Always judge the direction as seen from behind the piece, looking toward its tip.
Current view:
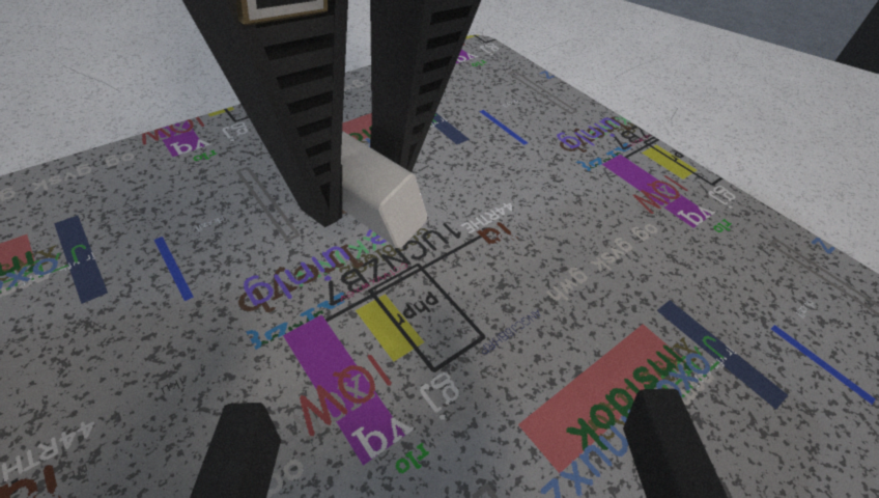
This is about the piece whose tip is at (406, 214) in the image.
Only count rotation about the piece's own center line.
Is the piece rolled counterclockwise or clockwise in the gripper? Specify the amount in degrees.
24 deg clockwise
